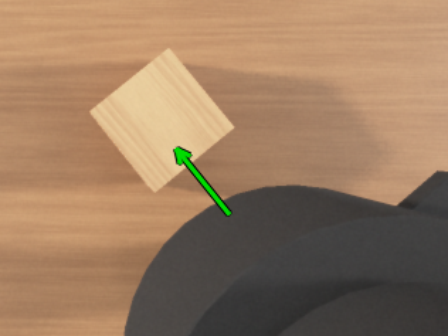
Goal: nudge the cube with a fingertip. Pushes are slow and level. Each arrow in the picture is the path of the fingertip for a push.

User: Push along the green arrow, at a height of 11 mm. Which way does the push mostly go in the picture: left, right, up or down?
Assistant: up

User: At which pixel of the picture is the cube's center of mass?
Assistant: (156, 120)

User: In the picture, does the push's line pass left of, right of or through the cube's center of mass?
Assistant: Through it

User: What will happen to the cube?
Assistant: It slides along with almost no turn.
